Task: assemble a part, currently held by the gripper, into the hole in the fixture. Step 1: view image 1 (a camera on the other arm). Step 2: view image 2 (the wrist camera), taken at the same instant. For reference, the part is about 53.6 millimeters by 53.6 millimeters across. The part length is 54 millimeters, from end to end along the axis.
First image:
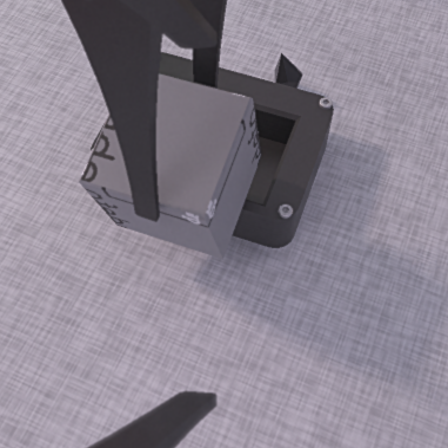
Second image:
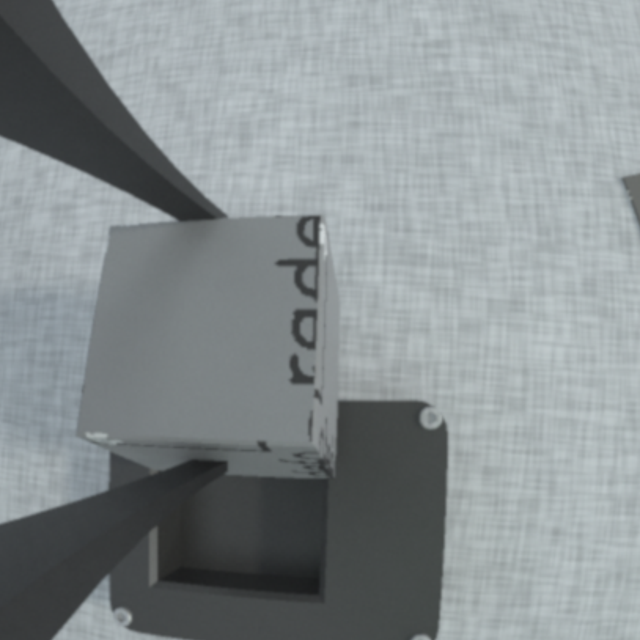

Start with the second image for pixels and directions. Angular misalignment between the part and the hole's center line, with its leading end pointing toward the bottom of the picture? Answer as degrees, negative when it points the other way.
+12

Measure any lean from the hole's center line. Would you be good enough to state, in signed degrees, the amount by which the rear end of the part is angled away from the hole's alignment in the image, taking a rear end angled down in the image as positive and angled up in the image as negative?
-12°

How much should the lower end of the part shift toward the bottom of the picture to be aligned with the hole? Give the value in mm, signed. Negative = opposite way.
+36.3

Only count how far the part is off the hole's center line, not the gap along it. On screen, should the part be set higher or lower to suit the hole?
lower

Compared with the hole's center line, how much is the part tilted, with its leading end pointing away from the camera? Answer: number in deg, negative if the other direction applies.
+4

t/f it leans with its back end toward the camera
true

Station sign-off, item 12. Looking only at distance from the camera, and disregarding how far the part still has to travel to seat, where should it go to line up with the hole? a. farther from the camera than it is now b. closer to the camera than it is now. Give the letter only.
a

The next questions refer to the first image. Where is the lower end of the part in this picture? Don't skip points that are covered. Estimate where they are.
[189, 190]

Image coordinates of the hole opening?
[229, 143]

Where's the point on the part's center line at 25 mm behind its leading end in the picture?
[179, 169]

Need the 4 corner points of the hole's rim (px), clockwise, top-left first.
[198, 90], [296, 118], [262, 202], [158, 170]

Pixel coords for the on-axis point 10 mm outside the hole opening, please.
[229, 131]

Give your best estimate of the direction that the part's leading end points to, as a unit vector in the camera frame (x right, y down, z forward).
[0.11, 0.30, 0.95]

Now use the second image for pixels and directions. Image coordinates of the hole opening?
[235, 507]

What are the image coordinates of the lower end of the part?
[249, 387]

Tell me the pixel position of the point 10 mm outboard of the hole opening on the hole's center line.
[225, 512]

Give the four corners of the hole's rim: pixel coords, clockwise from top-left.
[156, 419], [323, 422], [318, 597], [155, 582]

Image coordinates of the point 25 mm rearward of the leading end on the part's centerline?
[229, 361]

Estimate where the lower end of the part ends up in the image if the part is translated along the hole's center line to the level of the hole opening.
[255, 388]

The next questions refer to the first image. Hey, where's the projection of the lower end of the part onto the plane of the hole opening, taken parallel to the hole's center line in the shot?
[190, 199]

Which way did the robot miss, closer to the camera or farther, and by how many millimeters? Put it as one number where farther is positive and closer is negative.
-32.2 mm

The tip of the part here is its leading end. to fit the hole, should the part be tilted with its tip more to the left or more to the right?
left

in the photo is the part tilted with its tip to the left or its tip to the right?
right
